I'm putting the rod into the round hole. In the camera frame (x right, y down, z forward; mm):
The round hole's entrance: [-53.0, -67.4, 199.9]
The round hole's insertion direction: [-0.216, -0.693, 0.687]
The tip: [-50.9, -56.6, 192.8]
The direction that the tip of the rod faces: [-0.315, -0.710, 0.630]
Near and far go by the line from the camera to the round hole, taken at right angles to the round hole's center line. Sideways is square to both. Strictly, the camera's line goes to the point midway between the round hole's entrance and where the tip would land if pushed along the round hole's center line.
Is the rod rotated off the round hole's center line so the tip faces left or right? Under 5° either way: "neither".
left
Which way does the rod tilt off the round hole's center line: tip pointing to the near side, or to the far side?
near side
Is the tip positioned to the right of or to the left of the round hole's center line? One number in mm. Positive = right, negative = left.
-0.4
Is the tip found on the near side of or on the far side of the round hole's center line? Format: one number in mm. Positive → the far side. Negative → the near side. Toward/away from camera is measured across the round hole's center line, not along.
2.6
